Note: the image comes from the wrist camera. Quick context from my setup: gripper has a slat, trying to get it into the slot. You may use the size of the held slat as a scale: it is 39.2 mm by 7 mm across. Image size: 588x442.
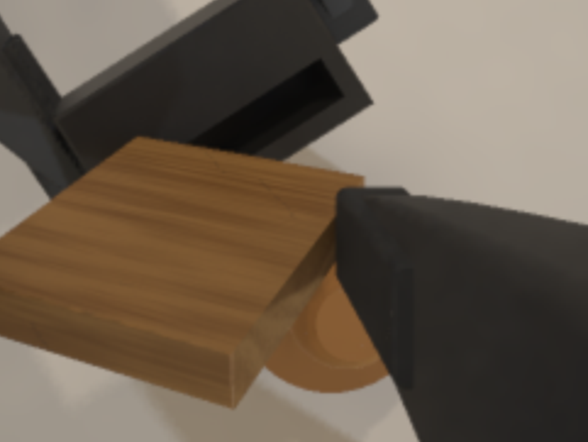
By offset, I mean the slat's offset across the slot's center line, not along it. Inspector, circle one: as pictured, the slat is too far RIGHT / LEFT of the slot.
Right
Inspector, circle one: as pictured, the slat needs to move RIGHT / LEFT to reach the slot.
Left
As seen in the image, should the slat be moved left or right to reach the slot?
Left
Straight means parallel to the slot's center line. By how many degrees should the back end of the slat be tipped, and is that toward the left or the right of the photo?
30°, toward the right.
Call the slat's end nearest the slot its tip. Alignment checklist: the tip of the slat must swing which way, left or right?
left
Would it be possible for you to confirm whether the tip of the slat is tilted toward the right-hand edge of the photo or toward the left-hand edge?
It is tilted toward the right-hand edge.
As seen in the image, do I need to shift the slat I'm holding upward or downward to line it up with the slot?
upward
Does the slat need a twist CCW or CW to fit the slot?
It needs a 32° twist CCW.
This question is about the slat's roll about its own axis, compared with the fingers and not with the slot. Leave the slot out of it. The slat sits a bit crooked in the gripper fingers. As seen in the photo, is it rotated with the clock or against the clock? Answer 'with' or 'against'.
against
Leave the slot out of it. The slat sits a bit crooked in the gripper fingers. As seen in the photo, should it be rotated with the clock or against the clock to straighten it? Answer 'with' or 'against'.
with
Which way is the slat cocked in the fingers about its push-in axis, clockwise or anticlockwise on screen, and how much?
anticlockwise, 3°
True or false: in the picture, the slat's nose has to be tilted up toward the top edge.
False
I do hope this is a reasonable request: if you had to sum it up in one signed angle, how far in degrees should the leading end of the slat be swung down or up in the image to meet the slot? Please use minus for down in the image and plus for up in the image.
-10°
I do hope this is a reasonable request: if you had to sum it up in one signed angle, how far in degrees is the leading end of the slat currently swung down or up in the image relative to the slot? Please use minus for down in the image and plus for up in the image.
+10°
